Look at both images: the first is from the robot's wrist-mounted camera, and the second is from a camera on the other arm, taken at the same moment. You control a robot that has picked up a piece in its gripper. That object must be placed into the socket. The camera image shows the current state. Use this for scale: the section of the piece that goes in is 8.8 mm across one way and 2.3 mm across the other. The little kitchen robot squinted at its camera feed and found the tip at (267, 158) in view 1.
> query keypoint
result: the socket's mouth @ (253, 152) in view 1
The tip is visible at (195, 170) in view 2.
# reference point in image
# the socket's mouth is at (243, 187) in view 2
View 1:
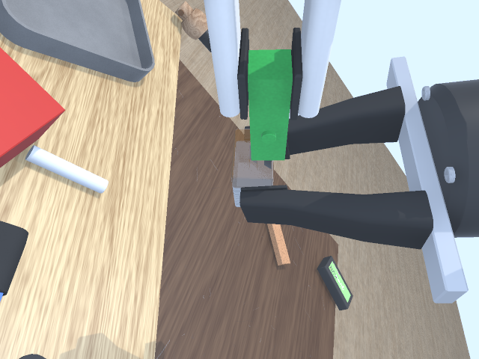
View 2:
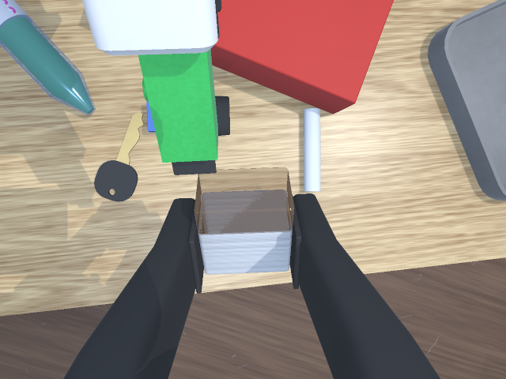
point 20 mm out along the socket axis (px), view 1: (252, 116)
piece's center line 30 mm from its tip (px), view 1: (269, 93)
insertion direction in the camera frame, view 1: [0.05, 0.52, 0.85]
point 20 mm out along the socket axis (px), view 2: (240, 115)
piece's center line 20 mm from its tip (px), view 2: (182, 83)
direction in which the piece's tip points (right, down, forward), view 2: [0.02, 0.74, 0.67]
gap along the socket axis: 10.2 mm
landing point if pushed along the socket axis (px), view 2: (201, 205)
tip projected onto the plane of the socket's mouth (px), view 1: (267, 174)
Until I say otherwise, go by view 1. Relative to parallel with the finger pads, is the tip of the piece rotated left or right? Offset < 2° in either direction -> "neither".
neither
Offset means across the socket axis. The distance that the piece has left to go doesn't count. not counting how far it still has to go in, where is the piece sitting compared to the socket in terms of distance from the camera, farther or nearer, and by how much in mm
nearer, 10.0 mm
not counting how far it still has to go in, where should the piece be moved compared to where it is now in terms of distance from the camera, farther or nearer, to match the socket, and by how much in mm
farther, 10.0 mm
